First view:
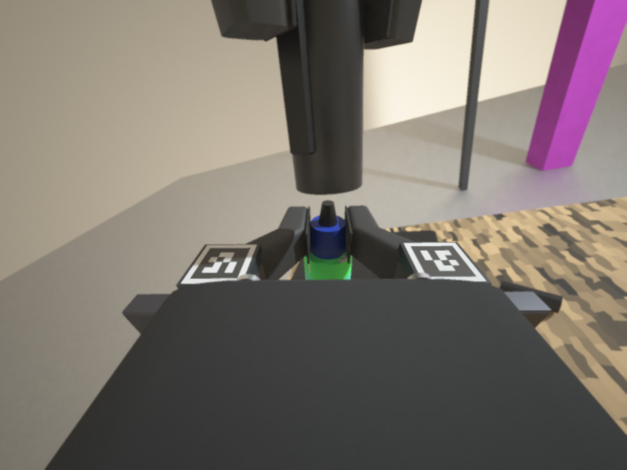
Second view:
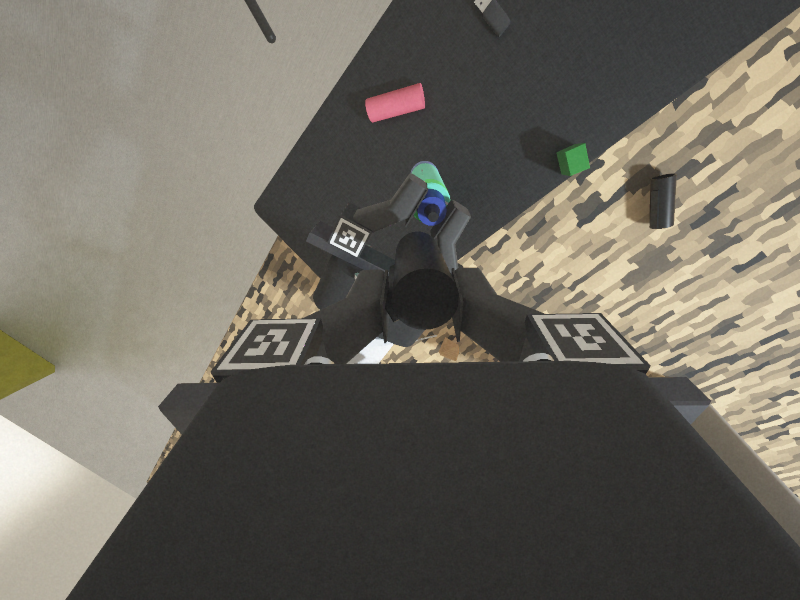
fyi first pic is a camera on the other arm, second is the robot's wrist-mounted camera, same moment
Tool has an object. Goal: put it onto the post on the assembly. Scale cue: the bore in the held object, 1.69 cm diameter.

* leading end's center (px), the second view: (417, 252)
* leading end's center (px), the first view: (329, 186)
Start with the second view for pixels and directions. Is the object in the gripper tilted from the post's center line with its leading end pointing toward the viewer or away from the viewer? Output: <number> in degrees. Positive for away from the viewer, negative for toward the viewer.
+8.5
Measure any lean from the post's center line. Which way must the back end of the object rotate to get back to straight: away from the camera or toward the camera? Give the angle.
Away from the camera, 8.5°
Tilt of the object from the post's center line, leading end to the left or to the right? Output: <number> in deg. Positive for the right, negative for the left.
-2.7
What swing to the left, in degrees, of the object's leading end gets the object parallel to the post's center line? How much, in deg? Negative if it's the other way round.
-2.7
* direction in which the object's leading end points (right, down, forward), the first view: [0.07, 0.90, 0.42]
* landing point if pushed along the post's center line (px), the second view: (416, 242)
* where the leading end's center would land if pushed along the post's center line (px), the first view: (328, 222)
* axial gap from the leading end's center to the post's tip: 0.0121 m
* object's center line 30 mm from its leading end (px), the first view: (321, 59)
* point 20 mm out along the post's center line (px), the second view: (436, 232)
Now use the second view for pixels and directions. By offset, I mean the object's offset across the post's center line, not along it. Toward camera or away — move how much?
11.2 mm toward the camera.
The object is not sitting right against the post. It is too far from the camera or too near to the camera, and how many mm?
Too far from the camera, by 11.2 mm.
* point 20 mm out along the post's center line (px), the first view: (328, 147)
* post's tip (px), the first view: (327, 202)
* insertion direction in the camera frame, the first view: [0.02, 0.84, 0.55]
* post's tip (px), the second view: (433, 217)
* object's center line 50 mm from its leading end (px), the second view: (425, 300)
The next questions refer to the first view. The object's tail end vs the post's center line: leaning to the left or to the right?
left
